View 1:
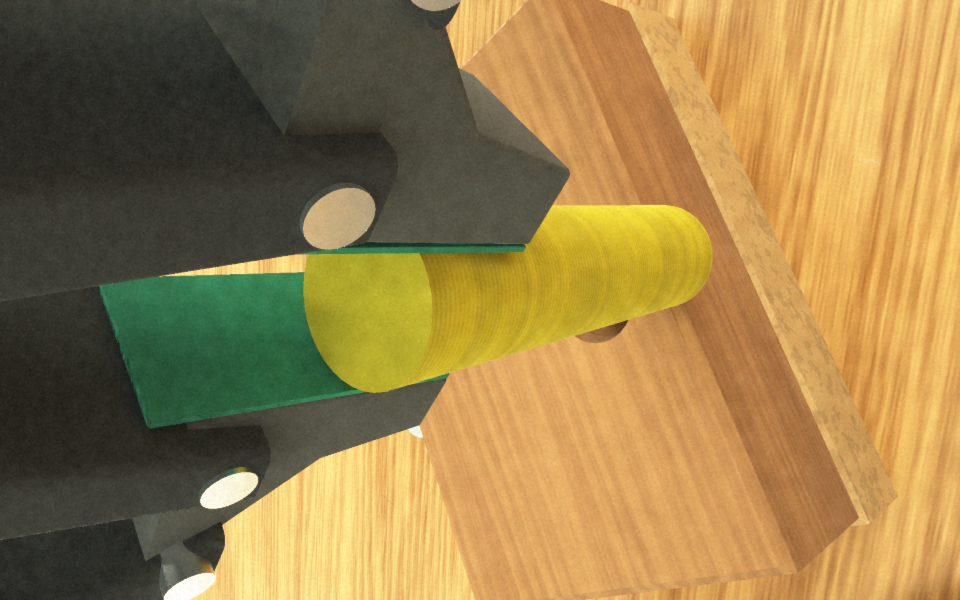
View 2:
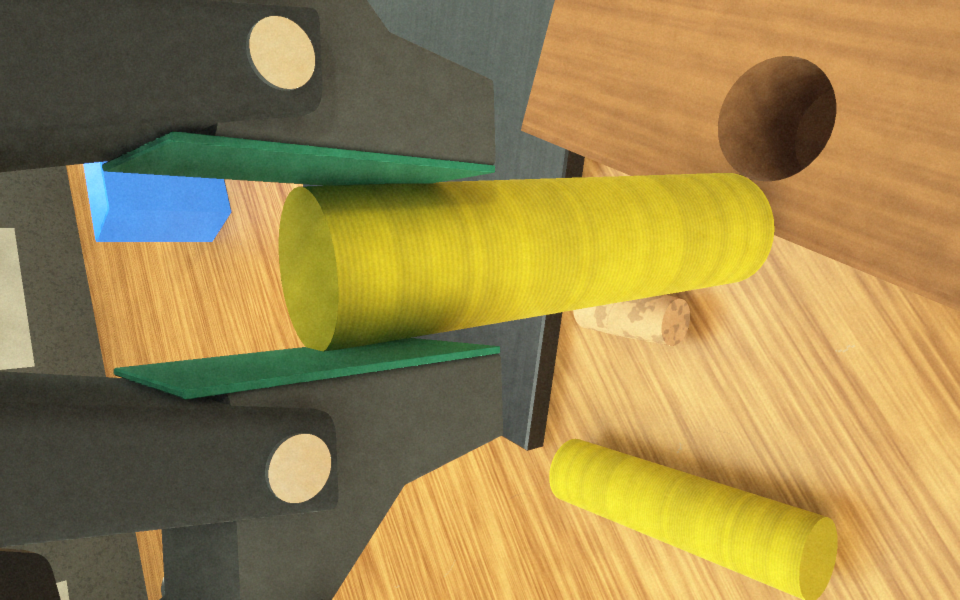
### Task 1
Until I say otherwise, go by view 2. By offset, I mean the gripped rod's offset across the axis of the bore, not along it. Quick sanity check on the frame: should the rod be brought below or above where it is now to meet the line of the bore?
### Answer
Above

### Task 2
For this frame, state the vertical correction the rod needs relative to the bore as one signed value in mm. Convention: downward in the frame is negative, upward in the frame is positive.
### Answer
+15 mm

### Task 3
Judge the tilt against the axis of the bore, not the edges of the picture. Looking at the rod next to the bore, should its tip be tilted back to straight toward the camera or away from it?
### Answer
Its tip should be tilted back away from the camera.

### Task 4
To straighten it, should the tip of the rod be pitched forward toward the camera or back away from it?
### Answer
The tip should be pitched back away from the camera.

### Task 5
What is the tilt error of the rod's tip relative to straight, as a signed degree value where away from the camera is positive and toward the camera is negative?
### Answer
-6°

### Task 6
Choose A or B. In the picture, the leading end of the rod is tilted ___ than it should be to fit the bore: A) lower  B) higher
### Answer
B

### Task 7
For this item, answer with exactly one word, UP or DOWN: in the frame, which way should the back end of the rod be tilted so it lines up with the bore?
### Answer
UP

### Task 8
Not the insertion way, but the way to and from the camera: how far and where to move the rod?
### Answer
3 mm closer to the camera

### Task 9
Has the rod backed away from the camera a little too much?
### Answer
Yes

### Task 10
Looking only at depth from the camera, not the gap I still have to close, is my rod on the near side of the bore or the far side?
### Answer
It's on the far side.
